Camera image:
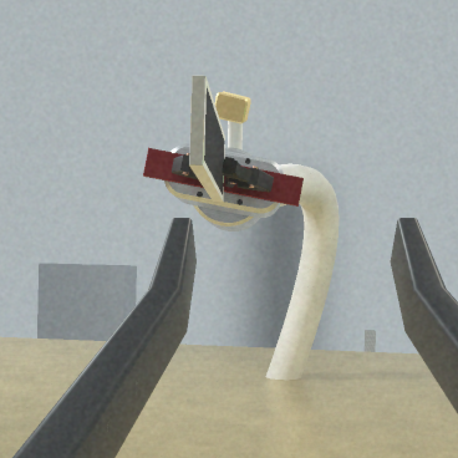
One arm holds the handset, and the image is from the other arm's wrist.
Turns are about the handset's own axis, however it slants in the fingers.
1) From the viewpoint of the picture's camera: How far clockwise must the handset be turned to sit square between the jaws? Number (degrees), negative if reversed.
10
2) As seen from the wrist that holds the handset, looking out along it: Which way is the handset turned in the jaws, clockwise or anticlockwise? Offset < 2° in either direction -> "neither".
clockwise
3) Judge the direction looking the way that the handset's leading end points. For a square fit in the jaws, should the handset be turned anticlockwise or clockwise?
anticlockwise
